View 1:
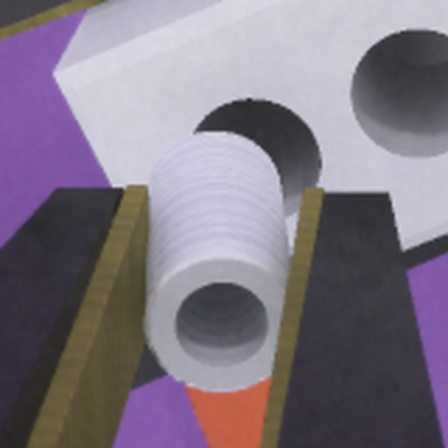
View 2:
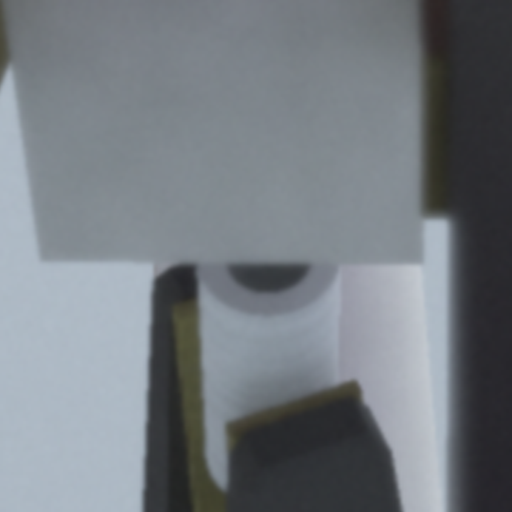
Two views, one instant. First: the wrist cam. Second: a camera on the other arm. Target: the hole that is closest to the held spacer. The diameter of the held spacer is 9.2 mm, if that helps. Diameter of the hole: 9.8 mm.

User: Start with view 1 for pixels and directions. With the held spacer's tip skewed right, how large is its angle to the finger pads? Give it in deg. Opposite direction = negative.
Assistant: -7
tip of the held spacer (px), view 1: (214, 193)
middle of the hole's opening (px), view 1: (254, 162)
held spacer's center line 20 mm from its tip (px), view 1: (221, 313)
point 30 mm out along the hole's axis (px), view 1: (211, 339)
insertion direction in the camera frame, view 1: [0.00, -0.38, 0.93]
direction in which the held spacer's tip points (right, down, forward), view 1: [-0.12, -0.38, 0.92]
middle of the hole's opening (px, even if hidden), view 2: (247, 156)
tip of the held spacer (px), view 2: (269, 258)
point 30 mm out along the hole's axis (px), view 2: (270, 470)
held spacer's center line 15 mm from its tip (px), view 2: (271, 396)
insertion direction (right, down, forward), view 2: [0.00, -0.84, -0.54]
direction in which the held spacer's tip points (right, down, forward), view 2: [0.05, -0.78, -0.62]
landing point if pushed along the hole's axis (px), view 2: (263, 175)
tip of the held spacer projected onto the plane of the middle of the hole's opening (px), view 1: (224, 157)

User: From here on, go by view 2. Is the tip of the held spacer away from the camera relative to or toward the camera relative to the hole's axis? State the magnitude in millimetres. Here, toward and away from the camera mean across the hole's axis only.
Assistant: toward, 1.9 mm
